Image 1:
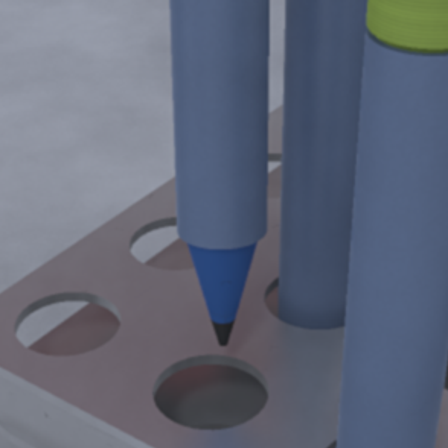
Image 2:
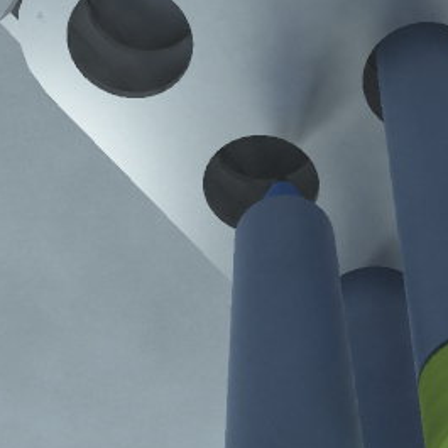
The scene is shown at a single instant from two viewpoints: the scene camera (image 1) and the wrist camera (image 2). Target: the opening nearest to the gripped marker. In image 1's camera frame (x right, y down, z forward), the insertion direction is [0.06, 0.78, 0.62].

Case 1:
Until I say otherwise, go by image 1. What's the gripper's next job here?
Swing the gripped marker's back end 7 deg toward the camera, pivoting on its leading end. Shift the gripped marker 2.8 mm left and 6.6 mm toward the camera. Then guide it straight in.
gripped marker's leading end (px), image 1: [223, 344]
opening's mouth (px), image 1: [210, 390]
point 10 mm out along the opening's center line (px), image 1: [209, 352]
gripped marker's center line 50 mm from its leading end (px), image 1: [220, 110]
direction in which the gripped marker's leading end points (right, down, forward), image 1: [0.05, 0.86, 0.51]
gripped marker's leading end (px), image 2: [281, 180]
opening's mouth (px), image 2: [261, 186]
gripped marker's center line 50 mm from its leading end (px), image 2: [287, 311]
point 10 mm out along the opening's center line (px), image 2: [259, 212]
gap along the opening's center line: 6.9 mm
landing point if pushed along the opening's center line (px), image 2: [282, 162]
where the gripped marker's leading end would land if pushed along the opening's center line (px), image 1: [223, 370]
